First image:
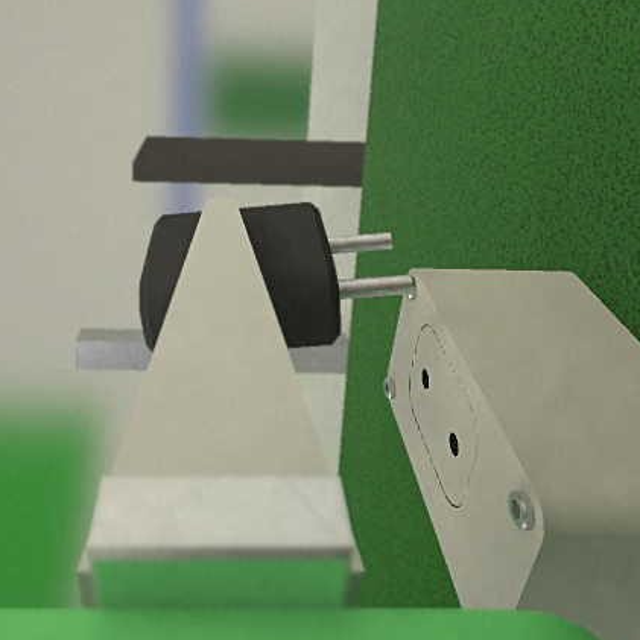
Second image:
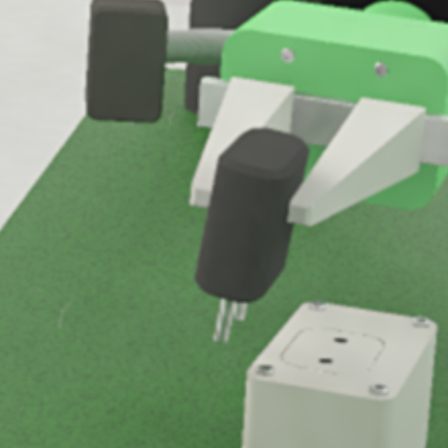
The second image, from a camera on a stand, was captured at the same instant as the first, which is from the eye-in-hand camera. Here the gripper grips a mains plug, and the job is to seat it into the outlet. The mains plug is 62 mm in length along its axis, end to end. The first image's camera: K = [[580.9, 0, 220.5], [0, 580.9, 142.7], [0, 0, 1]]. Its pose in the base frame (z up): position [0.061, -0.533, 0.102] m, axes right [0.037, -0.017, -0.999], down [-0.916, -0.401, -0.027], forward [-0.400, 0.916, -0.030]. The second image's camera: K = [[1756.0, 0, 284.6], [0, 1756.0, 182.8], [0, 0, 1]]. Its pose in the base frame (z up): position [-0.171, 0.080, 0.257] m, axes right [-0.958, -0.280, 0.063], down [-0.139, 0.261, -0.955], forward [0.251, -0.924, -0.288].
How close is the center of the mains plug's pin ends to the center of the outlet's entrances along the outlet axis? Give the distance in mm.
8.5 mm
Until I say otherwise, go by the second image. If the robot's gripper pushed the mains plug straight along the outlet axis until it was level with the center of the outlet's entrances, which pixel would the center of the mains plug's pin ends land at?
(227, 354)
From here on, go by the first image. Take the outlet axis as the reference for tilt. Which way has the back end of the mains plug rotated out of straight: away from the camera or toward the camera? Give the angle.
Away from the camera, 7°
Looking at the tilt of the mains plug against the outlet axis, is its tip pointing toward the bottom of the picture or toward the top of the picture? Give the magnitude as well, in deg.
up, 5°
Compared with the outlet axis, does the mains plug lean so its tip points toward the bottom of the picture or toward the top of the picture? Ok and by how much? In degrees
up, 5°
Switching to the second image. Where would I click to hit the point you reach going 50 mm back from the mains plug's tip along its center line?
(258, 184)
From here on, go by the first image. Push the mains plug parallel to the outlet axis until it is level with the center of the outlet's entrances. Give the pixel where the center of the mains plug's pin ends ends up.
(435, 261)
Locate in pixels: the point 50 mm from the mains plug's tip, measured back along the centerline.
(200, 277)
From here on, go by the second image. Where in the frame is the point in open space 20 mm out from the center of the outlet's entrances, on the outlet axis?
(337, 292)
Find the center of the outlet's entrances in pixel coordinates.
(333, 350)
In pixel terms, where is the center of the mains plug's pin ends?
(228, 329)
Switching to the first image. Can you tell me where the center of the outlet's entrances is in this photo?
(438, 409)
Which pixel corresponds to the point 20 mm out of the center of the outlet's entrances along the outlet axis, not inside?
(356, 408)
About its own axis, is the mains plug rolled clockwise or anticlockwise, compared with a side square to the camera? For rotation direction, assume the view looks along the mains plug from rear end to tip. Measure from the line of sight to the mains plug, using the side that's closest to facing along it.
clockwise
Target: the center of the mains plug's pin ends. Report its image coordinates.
(401, 260)
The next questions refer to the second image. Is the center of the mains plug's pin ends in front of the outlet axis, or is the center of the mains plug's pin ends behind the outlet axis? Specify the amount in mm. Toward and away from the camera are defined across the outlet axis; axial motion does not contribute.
in front, 9.2 mm
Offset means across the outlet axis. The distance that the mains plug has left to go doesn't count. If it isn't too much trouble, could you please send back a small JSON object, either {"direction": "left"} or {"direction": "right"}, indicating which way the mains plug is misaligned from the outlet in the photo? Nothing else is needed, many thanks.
{"direction": "left"}
